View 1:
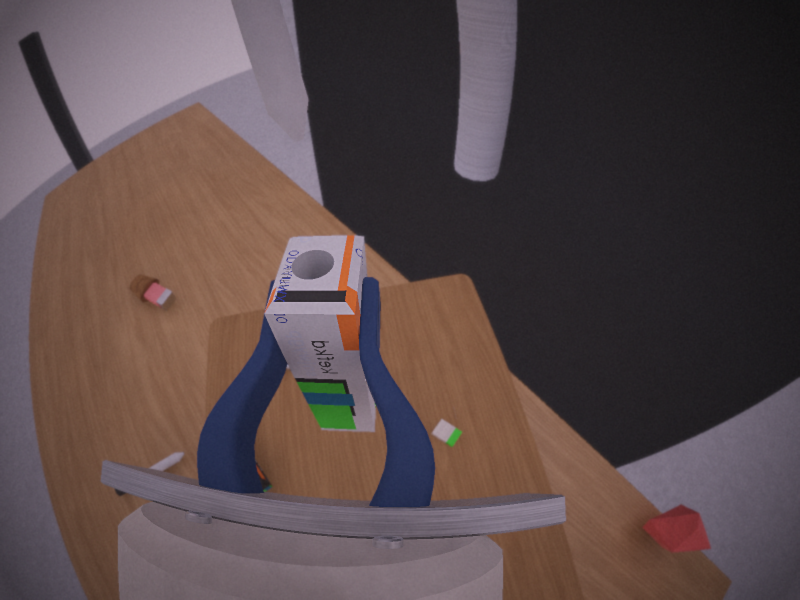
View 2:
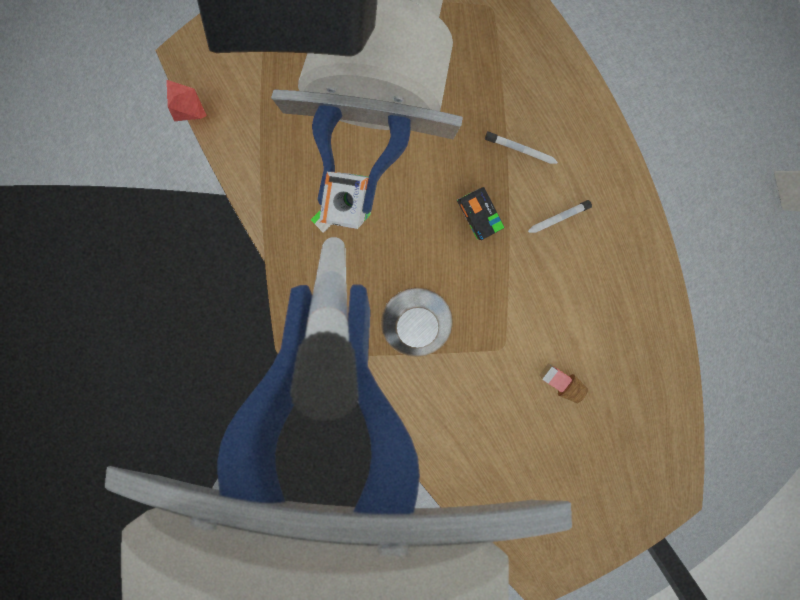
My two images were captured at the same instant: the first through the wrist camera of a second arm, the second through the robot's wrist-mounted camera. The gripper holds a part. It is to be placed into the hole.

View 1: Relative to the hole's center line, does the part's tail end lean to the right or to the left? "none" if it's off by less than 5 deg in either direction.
left
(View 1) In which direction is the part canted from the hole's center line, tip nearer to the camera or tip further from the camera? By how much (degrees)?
nearer, 6 deg
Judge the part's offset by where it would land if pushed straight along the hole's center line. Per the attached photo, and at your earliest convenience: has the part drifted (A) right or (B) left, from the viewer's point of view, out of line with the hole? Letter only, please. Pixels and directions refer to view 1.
A
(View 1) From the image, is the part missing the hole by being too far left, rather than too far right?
No
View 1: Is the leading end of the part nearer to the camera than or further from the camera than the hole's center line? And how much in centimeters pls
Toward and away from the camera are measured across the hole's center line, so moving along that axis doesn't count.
further, 1.59 cm
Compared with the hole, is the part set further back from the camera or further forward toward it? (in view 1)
Further back
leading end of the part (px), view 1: [299, 139]
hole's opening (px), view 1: [312, 264]
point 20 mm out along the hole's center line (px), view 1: [296, 187]
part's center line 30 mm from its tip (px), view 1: [259, 15]
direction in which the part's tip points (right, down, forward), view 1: [0.18, 0.69, 0.70]
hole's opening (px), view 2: [343, 201]
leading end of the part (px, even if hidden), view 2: [334, 243]
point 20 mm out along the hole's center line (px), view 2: [335, 204]
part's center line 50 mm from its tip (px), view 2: [330, 287]
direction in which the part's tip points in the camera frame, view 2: [-0.15, -0.41, 0.90]
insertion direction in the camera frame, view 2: [0.01, -0.34, 0.94]
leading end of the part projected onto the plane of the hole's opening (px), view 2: [343, 234]
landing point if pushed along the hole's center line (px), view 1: [313, 223]
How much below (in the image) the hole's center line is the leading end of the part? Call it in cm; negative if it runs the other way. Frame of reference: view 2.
1.61
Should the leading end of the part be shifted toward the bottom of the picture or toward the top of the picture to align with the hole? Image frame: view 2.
up
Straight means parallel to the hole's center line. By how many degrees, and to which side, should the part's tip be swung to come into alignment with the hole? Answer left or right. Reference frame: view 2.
9 degrees, right
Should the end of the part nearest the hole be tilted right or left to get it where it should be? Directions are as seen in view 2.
right
